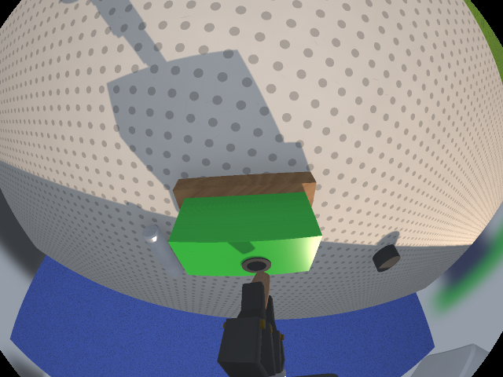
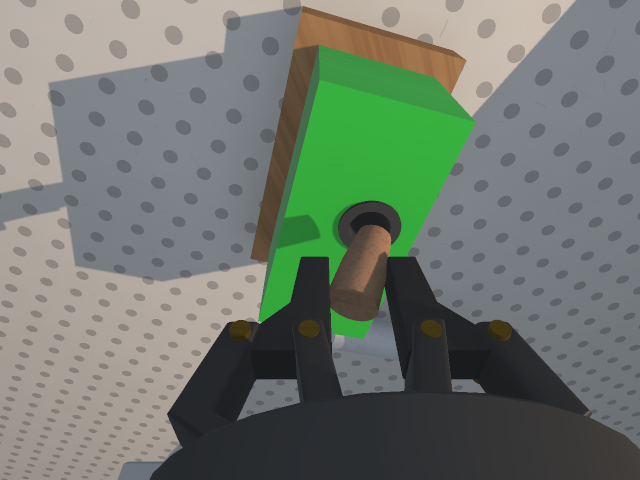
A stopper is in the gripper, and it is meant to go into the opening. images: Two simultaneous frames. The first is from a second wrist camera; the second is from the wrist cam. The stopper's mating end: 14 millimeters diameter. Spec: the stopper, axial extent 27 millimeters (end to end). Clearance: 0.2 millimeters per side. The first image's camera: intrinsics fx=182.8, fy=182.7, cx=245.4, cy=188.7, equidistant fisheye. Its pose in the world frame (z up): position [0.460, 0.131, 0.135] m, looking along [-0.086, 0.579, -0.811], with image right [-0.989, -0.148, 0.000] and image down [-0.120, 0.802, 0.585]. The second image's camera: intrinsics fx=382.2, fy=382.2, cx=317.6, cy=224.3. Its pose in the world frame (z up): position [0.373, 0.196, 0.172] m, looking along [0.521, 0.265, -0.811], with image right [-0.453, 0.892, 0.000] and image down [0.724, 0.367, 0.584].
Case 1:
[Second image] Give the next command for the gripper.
Tilt the stopper's rear end 21° right and 5° towards the camera, pivoting on its tip. Move the stopper 1 mm left and 4 mm away from the camera. Then guide it straight in.
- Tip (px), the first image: [262, 276]
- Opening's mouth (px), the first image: [256, 266]
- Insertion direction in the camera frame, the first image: [0.00, -0.59, 0.81]
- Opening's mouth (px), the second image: [369, 229]
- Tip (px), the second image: [374, 237]
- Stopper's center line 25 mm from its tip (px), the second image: [353, 300]
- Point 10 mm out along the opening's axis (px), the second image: [373, 247]
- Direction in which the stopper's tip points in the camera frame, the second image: [0.33, -0.67, 0.66]
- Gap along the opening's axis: 10 mm
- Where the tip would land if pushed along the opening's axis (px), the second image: [371, 219]
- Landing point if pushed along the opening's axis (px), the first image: [261, 265]
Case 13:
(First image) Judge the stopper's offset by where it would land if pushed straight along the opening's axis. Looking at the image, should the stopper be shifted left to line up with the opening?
Yes
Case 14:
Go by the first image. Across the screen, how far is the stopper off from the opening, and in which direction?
4 mm to the right
